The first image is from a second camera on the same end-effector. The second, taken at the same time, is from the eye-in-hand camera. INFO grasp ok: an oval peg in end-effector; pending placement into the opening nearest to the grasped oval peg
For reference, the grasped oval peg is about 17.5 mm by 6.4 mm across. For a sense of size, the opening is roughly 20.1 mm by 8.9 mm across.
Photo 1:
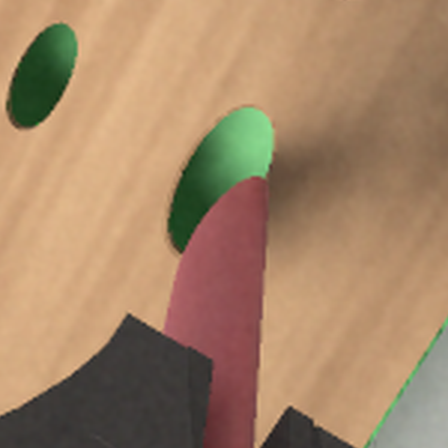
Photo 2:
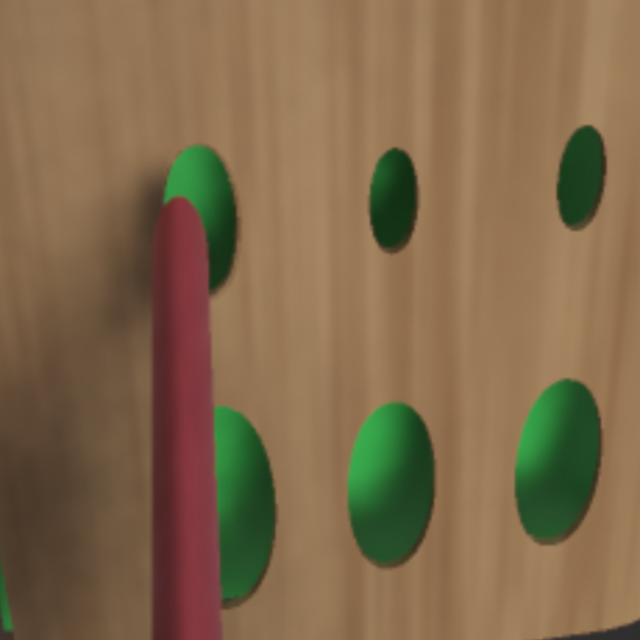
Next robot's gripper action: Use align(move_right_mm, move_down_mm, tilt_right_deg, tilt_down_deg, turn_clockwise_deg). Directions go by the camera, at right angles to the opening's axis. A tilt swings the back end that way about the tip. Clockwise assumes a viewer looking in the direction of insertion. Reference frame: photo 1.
align(-2.8, -3.4, -11, 3, -3)
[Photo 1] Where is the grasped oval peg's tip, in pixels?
(220, 244)
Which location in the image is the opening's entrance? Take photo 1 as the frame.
(218, 184)
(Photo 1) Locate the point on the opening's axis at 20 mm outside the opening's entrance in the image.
(176, 235)
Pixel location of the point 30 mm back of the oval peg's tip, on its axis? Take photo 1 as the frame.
(209, 321)
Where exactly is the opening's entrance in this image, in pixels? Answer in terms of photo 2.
(201, 225)
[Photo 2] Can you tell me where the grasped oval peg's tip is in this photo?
(179, 261)
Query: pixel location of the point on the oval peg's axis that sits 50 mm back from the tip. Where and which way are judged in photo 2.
(186, 580)
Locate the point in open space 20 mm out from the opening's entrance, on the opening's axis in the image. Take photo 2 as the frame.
(228, 306)
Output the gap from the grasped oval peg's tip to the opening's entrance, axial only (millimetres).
11.3 mm
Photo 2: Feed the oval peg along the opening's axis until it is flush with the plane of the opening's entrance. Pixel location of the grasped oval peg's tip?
(166, 217)
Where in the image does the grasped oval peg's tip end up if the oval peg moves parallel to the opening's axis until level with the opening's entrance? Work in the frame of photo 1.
(242, 214)
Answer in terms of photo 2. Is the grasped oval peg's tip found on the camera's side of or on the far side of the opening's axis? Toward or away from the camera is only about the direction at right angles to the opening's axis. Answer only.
camera's side
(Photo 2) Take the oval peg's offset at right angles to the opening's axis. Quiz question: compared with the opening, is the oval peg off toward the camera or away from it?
Toward it
